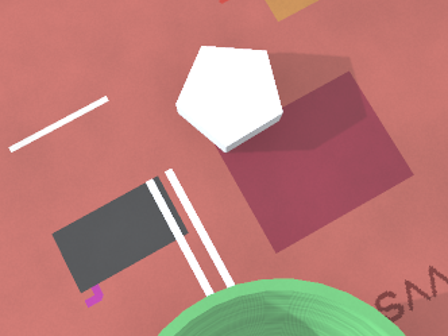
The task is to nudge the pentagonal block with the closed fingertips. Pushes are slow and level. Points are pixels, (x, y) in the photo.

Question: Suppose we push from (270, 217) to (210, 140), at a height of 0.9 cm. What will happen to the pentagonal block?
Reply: It slides, and turns clockwise by about 25° (seen from above).
